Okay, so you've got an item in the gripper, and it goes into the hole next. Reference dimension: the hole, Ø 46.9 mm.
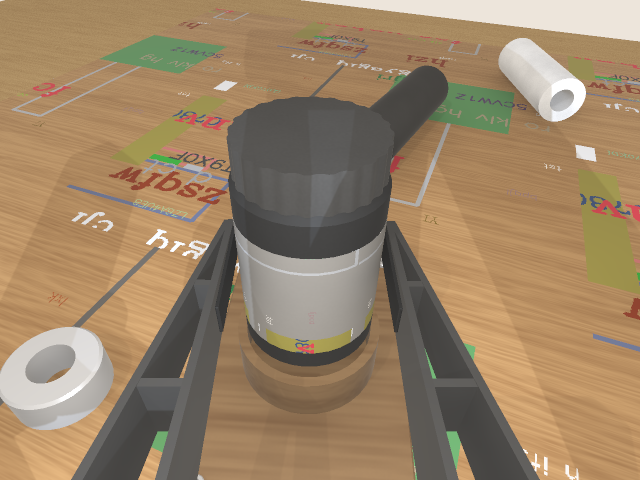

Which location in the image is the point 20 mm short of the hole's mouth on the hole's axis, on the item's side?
[309, 286]
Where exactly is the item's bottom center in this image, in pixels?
[309, 316]
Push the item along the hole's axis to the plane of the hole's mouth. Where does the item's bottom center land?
[309, 325]
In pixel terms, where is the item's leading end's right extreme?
[365, 316]
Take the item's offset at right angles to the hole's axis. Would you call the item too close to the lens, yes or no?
Yes
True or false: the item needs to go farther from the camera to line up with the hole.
True
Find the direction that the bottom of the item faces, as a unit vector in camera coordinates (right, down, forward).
[-0.02, 0.76, 0.65]
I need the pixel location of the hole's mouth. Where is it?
[309, 322]
